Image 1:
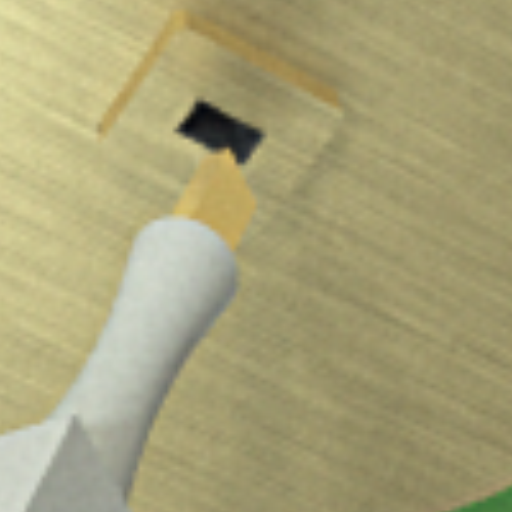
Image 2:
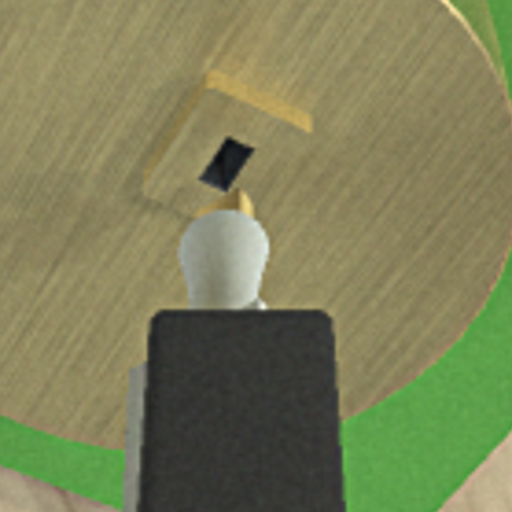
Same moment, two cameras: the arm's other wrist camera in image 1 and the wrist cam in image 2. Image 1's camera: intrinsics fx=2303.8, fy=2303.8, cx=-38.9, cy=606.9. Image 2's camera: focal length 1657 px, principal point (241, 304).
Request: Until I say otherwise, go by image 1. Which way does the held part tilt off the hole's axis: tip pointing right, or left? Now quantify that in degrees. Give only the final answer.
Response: 18.4° right

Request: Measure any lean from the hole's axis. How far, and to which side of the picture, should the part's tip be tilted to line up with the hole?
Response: 18.4° to the left

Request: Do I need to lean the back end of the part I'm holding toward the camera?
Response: No.

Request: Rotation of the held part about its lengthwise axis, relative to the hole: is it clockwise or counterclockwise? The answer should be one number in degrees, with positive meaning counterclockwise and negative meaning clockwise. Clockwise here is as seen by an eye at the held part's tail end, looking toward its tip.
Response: -30.3
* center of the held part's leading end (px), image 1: (230, 180)
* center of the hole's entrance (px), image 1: (220, 133)
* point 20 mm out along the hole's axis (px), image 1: (243, 275)
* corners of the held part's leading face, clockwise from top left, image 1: (203, 156), (228, 147), (257, 204), (232, 212)
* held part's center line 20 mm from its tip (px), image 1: (157, 320)
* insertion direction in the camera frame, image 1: [0.01, -0.65, 0.76]
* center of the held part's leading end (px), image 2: (224, 206)
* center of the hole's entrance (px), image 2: (226, 164)
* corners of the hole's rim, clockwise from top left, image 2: (227, 138), (252, 150), (224, 190), (200, 179)
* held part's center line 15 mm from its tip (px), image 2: (223, 258)
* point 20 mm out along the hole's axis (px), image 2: (224, 291)
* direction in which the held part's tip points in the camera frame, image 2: [-0.01, -0.36, 0.93]
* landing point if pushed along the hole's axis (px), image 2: (224, 166)
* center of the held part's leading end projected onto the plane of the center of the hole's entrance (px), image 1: (223, 135)
